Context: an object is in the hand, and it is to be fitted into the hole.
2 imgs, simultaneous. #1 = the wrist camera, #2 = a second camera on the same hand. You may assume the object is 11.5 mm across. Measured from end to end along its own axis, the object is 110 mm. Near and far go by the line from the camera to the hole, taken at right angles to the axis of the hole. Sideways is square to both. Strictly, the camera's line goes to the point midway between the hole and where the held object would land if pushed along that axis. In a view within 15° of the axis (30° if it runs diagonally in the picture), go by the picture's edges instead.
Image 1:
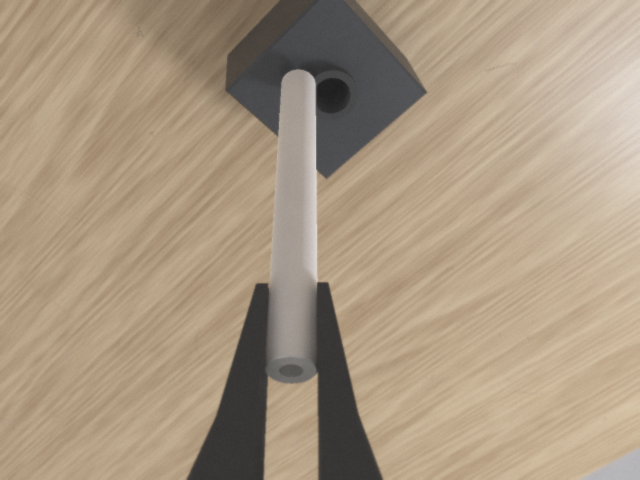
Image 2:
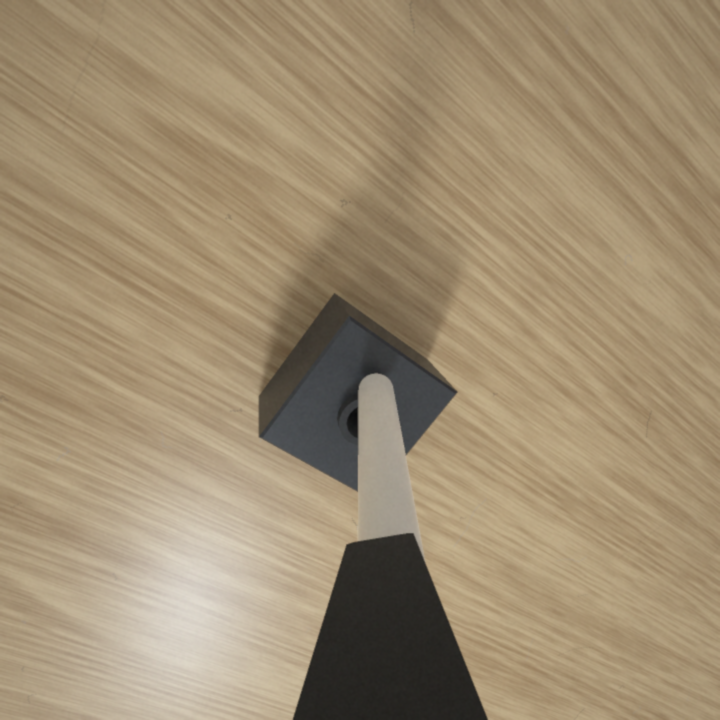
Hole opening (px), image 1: (331,96)
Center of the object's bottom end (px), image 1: (298,84)
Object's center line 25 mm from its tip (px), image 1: (297,129)
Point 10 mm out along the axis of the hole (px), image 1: (335,108)
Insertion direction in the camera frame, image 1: [-0.09, -0.59, 0.80]
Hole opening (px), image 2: (365,422)
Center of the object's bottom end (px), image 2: (375,390)
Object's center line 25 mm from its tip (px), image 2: (378,420)
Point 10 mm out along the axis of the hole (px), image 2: (371,436)
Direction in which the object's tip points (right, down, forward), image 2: [0.00, -0.29, 0.96]
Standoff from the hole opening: 1 mm
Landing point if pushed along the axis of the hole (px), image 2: (375,388)
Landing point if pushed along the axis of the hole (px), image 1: (298,83)
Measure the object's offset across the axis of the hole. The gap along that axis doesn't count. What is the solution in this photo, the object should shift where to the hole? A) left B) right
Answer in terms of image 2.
A
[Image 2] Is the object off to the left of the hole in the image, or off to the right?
It's off to the right.
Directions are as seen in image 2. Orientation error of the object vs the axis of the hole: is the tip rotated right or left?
Right
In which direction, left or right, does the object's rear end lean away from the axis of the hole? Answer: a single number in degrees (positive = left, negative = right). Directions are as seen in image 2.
8.4
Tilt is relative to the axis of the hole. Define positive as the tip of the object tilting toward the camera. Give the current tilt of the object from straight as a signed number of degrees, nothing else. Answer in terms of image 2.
-7.5
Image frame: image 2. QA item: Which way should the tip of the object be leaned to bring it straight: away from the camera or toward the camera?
The tip should be leaned 7.5° toward the camera.
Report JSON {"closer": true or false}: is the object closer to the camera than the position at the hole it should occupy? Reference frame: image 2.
{"closer": true}
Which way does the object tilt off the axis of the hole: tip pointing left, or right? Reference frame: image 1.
Right
